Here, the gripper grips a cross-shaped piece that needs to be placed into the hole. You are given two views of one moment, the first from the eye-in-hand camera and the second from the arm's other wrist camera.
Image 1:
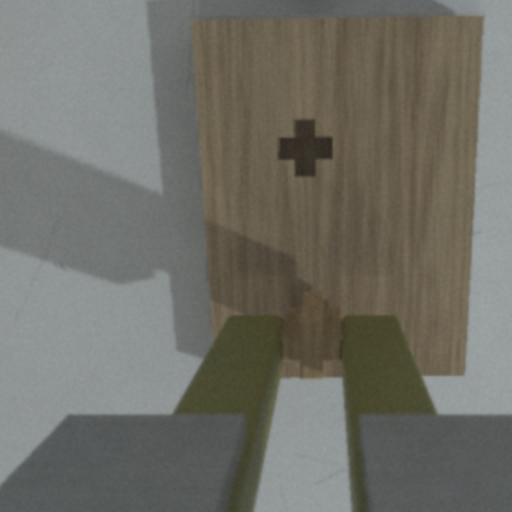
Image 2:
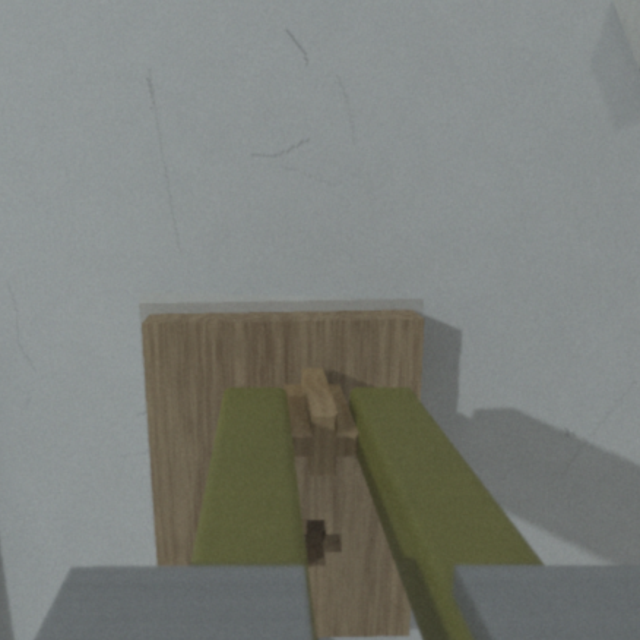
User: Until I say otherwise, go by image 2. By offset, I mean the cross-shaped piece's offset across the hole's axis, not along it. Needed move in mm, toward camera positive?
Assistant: -41 mm

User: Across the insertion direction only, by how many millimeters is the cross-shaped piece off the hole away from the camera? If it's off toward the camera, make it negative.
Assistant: -41 mm

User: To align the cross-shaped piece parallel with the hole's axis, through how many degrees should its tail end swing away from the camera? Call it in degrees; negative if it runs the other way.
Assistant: 0

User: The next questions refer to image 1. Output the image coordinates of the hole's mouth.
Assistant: [304, 148]

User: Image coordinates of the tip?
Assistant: [313, 316]

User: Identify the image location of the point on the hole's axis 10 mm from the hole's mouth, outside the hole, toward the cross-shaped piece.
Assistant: [303, 148]

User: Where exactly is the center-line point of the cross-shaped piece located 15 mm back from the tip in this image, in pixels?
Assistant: [312, 332]

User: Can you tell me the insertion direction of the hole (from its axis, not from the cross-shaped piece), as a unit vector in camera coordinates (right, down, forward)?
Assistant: [0.00, -0.29, 0.96]

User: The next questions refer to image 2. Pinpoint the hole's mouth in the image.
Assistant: [316, 543]

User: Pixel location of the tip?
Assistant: [311, 393]

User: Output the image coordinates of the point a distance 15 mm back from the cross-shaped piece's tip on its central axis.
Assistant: [317, 417]

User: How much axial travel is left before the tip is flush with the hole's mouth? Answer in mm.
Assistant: 2 mm

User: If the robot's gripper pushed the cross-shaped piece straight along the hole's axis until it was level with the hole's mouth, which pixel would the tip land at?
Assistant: [310, 391]

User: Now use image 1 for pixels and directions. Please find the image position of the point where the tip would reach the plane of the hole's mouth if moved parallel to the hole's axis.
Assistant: [314, 314]
